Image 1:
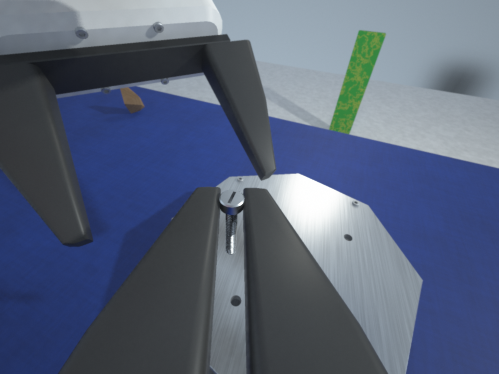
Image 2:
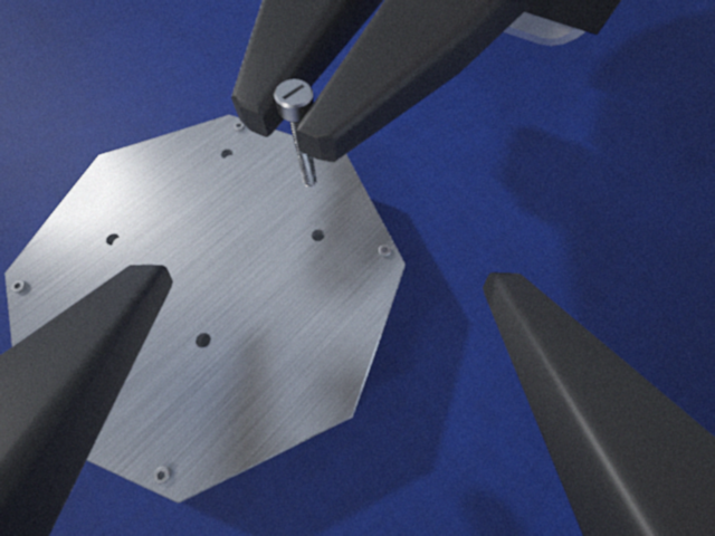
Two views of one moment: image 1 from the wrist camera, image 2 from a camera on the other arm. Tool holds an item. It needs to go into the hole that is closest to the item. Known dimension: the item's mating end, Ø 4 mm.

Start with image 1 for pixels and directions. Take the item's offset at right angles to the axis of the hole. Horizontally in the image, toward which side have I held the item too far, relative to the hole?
The left.
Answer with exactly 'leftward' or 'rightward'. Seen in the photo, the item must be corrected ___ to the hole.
rightward
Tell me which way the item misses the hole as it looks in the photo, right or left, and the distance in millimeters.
Left, 2.7 millimeters
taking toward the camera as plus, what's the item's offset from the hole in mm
-1.6 mm
